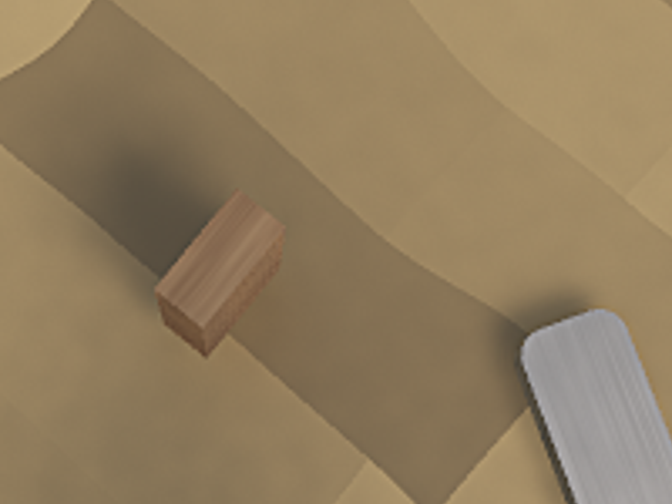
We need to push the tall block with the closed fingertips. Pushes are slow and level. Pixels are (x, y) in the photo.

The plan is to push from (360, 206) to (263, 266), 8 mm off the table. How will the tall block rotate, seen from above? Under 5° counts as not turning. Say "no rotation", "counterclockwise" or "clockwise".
no rotation
